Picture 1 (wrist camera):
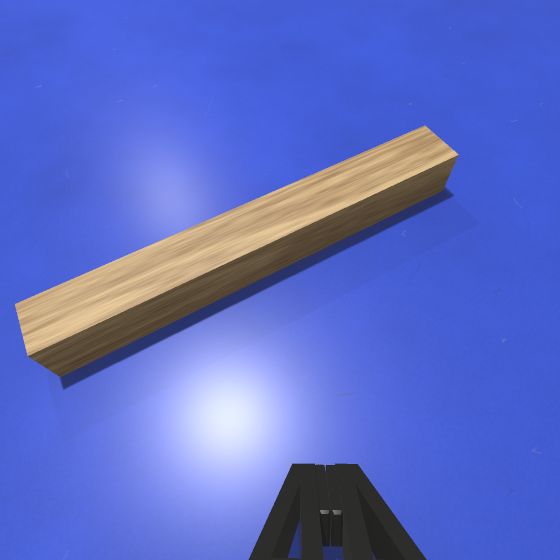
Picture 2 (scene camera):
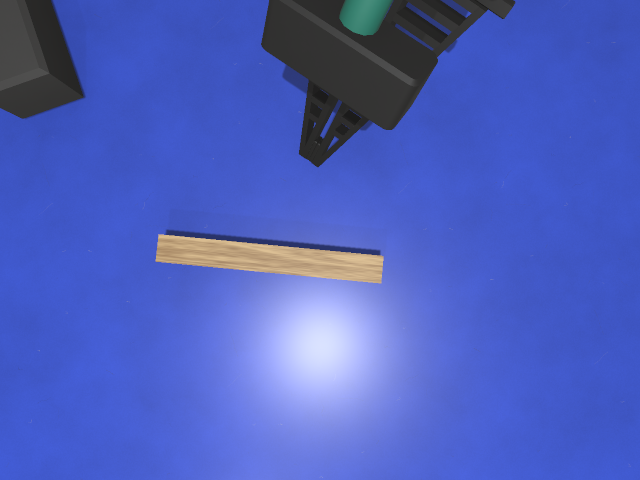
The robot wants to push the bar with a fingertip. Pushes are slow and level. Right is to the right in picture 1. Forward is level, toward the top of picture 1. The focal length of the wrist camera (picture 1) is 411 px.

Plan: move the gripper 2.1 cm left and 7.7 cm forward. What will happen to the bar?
It slides, and turns clockwise by about 20° (seen from above).

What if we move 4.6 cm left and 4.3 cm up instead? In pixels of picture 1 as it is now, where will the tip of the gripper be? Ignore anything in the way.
(11, 449)

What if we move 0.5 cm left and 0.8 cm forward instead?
(301, 440)
